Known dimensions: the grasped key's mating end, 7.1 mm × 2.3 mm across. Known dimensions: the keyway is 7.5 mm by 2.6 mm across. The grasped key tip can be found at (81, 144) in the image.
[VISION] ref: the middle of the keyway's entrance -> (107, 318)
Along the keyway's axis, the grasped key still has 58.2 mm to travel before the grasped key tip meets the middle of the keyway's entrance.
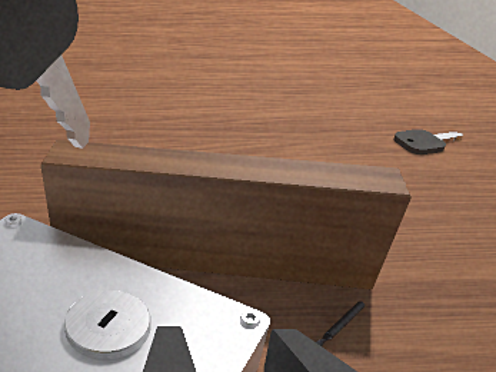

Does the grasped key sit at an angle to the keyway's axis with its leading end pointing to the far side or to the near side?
far side
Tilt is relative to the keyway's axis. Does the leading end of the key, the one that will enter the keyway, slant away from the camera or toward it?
away
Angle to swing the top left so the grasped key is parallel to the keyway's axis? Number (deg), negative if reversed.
-16
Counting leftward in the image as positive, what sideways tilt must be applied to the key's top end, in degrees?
-16°
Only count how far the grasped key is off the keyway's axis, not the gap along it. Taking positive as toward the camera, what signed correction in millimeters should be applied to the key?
-4 mm
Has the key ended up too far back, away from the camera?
No
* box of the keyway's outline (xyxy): [96, 309, 118, 328]
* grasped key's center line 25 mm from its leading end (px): (28, 27)
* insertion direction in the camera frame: [-0.02, 0.74, 0.67]
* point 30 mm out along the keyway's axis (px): (101, 237)
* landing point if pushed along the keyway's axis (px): (99, 330)
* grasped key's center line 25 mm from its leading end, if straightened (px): (69, 12)
